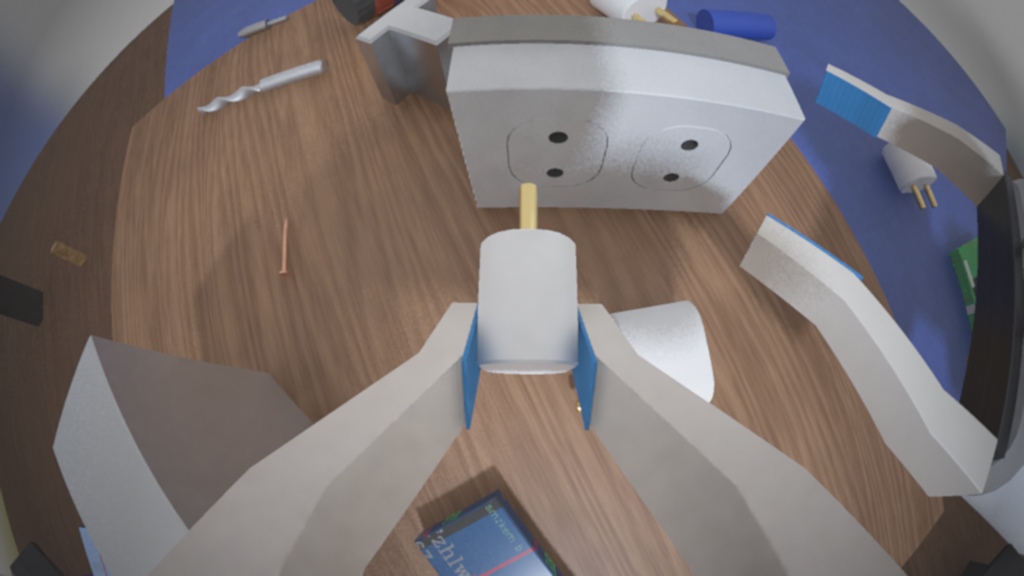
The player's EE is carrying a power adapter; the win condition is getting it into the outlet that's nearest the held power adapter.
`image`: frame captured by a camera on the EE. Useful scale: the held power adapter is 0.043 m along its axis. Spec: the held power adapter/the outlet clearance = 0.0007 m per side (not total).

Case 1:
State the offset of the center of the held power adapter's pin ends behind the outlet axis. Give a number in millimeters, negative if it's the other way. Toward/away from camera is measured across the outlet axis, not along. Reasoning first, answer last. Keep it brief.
Tip at (527, 204), outlet at (556, 156)
Gap along the axis ≈ 20.8 mm
Pushed straight in, it lands at (527, 142)
Its miss has a component of 14.4 px toward the viewer
Scale that way ≈ 1.94 px/mm
Offset = 14.4 / 1.94 = 7.4 mm
Answer: -7.4
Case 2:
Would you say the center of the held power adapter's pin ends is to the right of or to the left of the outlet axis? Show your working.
Tip at (527, 204), outlet at (556, 156)
Gap along the axis ≈ 20.8 mm
Pushed straight in, it lands at (527, 142)
Its miss has a component of 28.8 px to the left
Scale that way ≈ 3.34 px/mm
Offset = 28.8 / 3.34 = 8.6 mm
Answer: Left
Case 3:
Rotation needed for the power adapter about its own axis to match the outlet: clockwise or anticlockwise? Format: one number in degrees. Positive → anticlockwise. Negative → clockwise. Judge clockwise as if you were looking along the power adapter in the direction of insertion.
2
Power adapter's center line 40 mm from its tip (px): (526, 355)
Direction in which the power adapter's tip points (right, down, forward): [0.02, -0.96, 0.28]
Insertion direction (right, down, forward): [0.02, -0.96, 0.28]
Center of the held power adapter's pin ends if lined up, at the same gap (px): (559, 216)
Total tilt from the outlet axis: 0°
